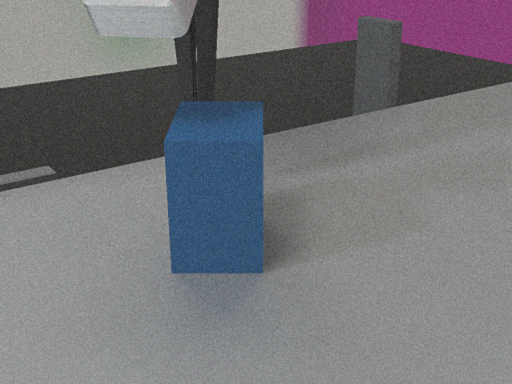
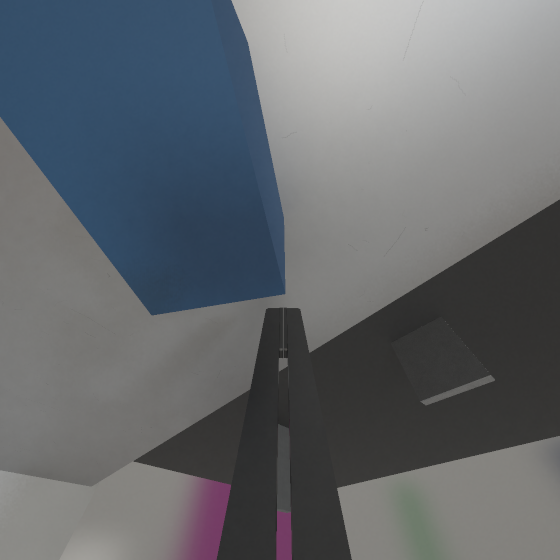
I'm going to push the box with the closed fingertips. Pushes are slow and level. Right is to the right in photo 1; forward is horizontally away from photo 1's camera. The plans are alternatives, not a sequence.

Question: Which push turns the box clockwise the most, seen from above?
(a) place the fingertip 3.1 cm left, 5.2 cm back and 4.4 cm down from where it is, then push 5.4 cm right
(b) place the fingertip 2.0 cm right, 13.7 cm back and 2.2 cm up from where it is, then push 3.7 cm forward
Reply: (a)

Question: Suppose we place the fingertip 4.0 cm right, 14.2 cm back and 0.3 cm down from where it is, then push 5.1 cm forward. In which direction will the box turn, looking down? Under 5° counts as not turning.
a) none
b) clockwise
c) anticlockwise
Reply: c

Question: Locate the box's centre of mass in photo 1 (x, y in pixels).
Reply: [219, 182]

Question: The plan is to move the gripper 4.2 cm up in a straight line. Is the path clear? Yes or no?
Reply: Yes

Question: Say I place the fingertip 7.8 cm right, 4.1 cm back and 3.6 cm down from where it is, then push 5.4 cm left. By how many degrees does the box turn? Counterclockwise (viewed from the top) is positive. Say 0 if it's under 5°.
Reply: 29

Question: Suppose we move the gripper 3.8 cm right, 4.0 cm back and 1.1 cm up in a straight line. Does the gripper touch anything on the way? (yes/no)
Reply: yes

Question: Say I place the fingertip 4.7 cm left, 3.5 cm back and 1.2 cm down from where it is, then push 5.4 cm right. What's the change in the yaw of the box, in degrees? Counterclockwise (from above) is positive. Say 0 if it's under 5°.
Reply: -24

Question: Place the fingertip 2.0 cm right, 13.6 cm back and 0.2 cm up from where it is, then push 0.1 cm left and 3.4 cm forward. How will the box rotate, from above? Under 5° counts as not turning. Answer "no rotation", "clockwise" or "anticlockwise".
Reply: no rotation

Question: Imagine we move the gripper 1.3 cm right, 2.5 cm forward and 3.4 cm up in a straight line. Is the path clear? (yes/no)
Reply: yes

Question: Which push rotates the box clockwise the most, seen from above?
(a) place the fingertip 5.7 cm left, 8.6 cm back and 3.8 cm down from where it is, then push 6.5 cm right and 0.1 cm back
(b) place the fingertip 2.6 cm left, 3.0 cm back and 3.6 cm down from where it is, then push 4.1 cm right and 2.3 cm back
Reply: (b)

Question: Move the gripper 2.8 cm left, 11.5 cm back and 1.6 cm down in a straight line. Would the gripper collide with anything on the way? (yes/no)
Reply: yes
